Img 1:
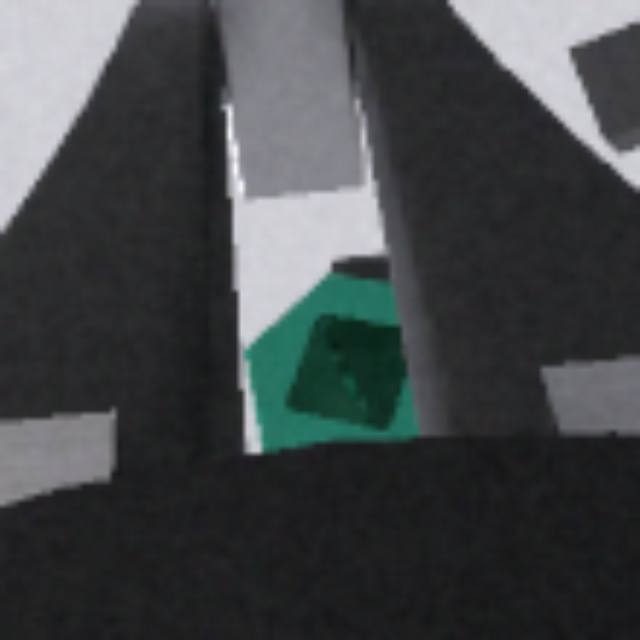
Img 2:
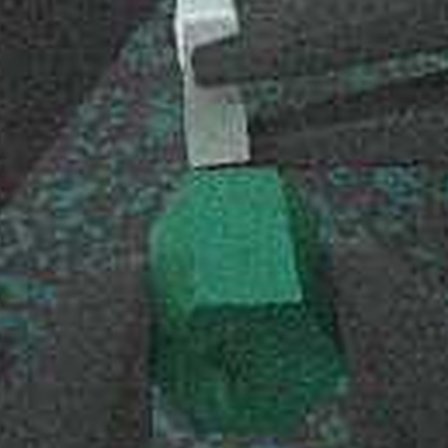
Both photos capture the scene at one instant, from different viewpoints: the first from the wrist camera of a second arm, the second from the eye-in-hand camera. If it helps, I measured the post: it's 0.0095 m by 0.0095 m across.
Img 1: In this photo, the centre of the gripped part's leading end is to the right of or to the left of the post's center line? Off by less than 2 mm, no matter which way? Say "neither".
Right
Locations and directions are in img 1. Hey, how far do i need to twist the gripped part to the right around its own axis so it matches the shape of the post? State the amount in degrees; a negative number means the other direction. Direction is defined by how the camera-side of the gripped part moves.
25
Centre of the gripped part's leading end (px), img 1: [352, 369]
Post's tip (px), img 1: [297, 145]
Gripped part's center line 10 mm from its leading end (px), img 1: [378, 428]
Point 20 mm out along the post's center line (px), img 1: [315, 298]
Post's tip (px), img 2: [216, 135]
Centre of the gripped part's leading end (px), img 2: [232, 229]
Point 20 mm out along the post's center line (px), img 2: [220, 184]
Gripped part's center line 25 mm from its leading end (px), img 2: [247, 364]
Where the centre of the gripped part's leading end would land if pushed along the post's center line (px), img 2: [224, 149]
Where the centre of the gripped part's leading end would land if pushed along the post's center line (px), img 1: [329, 151]
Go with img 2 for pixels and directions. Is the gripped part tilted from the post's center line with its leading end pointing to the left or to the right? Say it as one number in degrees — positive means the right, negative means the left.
0
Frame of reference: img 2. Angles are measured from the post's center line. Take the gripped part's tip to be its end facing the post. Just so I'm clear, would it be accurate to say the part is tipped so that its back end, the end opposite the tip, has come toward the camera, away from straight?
No
